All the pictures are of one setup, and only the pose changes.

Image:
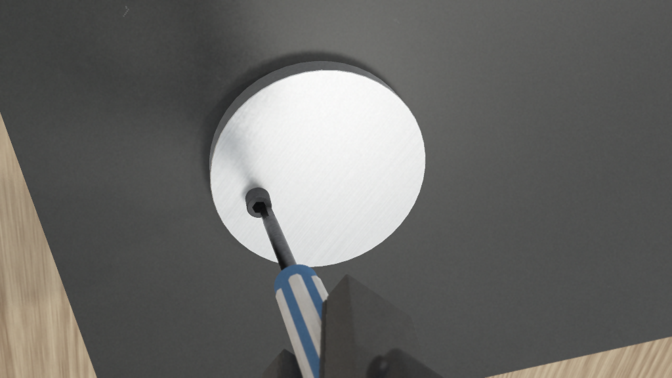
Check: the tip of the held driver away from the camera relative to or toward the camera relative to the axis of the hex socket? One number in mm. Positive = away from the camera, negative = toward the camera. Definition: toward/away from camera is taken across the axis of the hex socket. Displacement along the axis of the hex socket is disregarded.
2
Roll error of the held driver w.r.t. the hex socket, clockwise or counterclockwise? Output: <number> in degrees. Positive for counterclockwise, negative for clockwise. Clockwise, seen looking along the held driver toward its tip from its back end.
-15.9
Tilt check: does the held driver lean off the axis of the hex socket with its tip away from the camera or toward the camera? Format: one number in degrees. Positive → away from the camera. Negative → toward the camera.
4.9
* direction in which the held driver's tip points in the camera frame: [-0.27, -0.37, 0.89]
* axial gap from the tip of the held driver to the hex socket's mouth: 1 mm

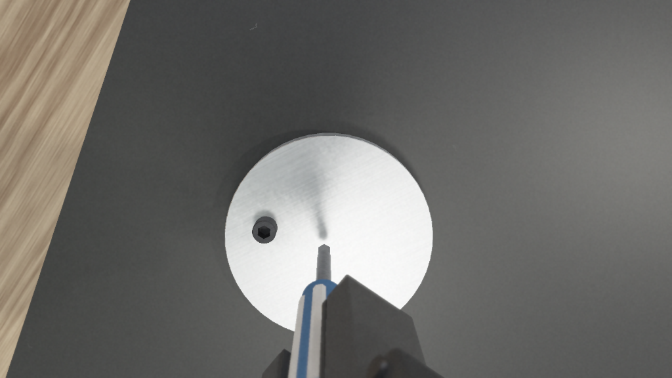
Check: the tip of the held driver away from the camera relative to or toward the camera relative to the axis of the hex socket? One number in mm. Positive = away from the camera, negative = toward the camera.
2
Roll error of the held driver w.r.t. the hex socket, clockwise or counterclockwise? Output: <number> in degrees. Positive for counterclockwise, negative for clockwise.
4.8
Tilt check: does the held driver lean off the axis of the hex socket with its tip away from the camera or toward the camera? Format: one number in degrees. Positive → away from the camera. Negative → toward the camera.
0.0
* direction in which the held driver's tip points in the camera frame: [-0.01, -0.19, 0.98]
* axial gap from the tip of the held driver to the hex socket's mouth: 2 mm

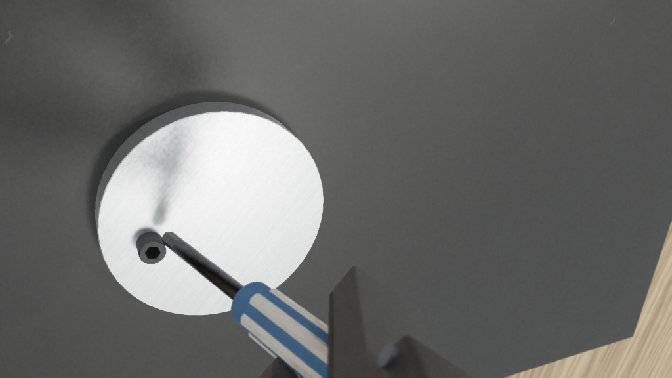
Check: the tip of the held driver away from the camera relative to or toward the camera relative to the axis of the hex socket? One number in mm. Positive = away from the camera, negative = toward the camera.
-5
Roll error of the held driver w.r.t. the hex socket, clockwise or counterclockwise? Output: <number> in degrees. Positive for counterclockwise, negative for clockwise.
-1.0
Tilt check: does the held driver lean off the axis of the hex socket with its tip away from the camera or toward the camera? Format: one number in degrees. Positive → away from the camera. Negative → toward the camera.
0.3
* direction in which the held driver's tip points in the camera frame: [-0.65, -0.30, 0.70]
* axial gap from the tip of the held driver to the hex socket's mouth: 1 mm

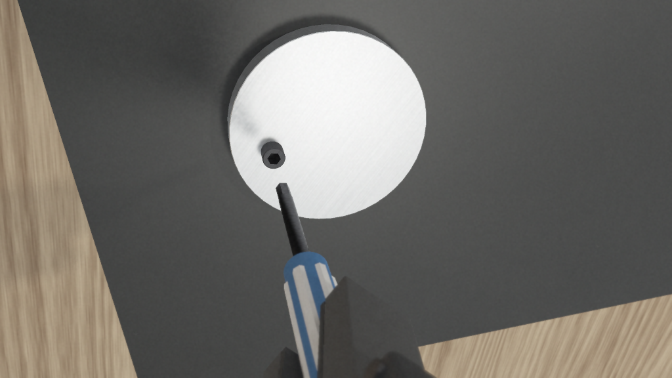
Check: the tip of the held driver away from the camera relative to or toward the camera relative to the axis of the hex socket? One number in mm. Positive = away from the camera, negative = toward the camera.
0
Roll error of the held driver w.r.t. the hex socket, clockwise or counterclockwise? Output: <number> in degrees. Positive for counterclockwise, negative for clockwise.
0.0
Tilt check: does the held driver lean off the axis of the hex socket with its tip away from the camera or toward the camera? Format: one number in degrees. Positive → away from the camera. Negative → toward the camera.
0.0
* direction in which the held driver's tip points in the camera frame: [-0.21, -0.46, 0.86]
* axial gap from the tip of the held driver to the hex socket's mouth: 28 mm

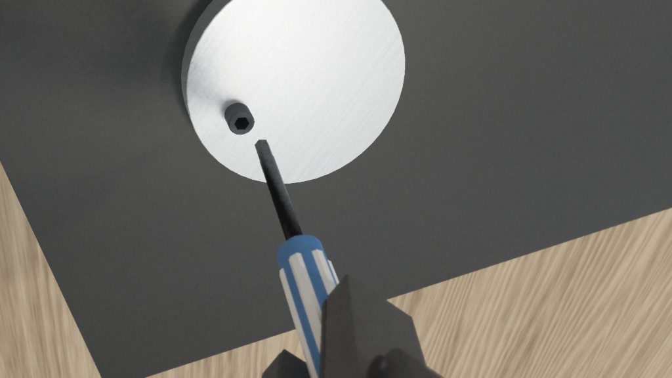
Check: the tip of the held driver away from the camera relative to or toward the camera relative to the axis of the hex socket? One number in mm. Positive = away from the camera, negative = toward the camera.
5
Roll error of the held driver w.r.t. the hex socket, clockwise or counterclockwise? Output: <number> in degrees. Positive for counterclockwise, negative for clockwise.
-1.1
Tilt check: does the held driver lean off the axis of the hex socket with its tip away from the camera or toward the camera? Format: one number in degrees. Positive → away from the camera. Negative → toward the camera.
-4.0
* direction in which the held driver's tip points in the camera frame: [-0.30, -0.64, 0.71]
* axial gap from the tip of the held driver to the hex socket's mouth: 11 mm

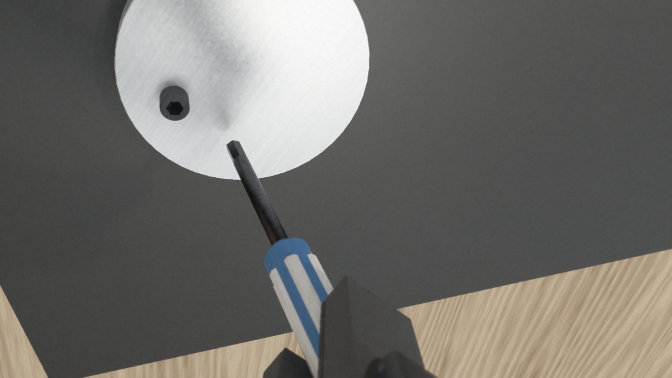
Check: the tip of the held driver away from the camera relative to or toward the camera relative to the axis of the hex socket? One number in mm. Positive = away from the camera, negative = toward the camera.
16
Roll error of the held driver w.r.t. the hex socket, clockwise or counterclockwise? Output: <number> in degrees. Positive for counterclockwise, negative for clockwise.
-18.2
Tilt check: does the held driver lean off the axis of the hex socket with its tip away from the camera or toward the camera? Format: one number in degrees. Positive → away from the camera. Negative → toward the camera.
-7.9
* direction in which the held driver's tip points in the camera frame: [-0.40, -0.64, 0.66]
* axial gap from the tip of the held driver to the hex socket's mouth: 3 mm
